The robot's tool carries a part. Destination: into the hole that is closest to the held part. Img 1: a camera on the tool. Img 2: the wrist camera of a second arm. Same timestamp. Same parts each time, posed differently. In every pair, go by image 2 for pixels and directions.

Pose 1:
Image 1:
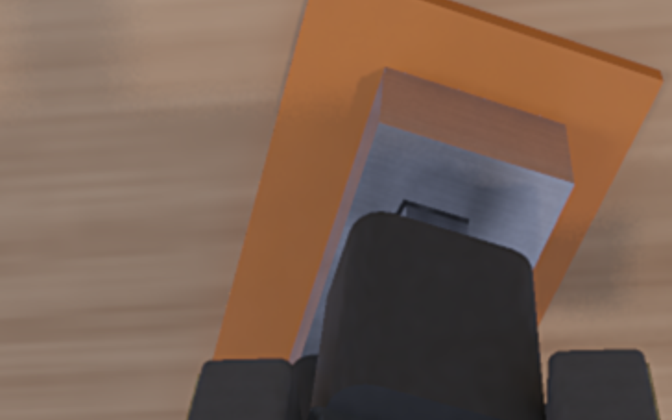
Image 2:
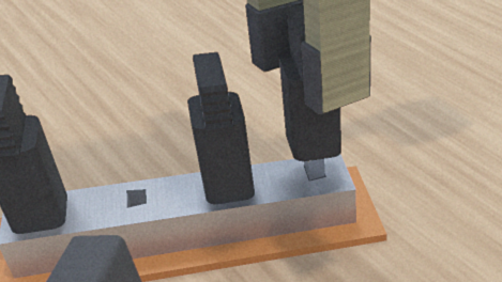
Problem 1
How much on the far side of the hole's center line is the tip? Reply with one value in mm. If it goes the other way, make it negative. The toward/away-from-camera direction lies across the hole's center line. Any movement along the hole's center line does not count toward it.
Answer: -0.3
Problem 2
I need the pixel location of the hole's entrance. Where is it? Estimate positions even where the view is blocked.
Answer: [315, 171]
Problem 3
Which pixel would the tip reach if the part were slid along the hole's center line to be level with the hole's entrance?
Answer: [314, 172]

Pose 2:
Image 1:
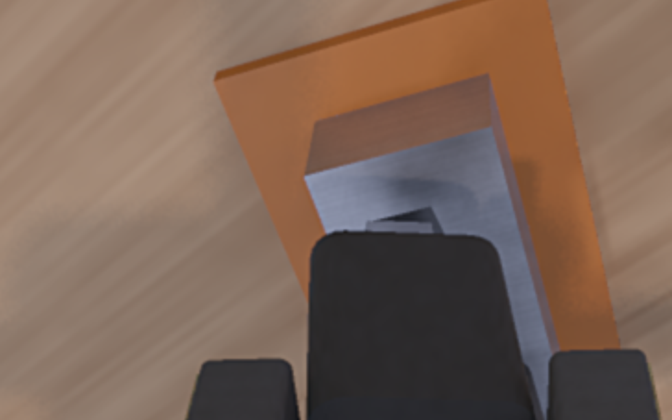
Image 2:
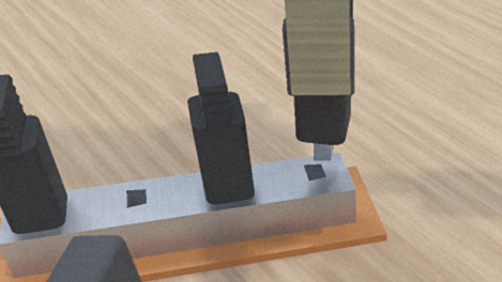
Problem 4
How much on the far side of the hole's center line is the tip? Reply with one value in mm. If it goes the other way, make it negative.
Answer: +0.6
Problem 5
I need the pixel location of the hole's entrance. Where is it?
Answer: [315, 171]
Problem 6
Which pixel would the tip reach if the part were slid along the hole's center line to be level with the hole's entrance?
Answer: [325, 170]

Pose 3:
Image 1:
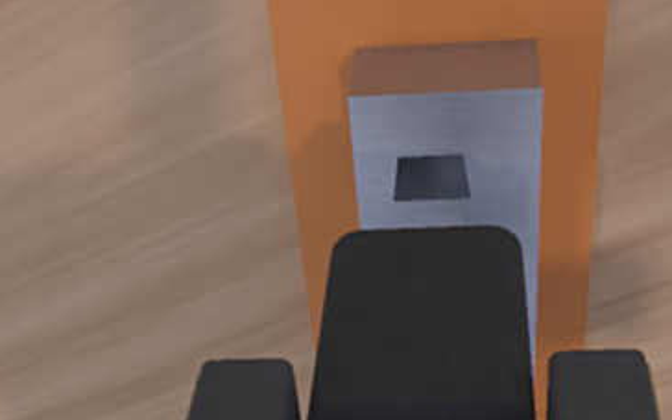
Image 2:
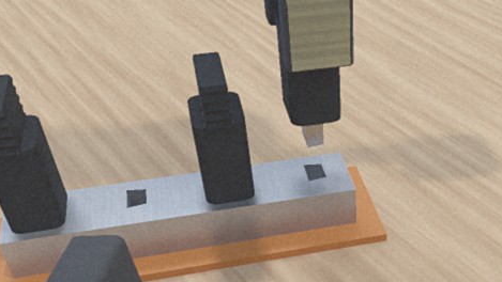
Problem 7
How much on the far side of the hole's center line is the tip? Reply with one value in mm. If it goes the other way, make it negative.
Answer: 0.0
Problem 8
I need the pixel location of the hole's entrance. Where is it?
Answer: [315, 171]
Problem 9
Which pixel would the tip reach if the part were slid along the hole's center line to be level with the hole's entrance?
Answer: [315, 171]

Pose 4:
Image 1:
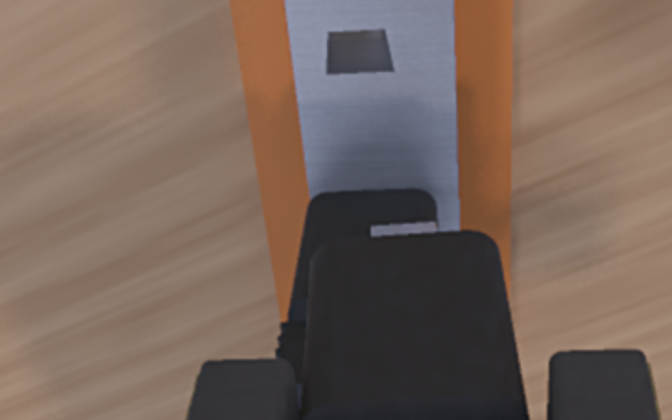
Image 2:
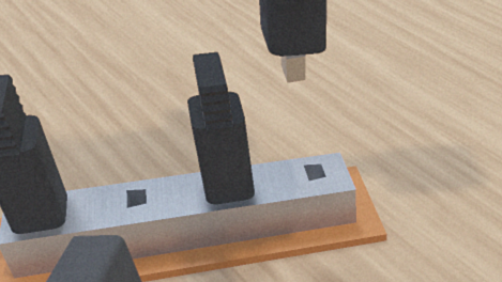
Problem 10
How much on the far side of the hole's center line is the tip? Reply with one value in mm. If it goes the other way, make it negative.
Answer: -9.6
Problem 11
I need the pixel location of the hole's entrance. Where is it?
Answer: [315, 171]
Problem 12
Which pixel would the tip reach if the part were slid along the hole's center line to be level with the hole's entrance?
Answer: [301, 186]
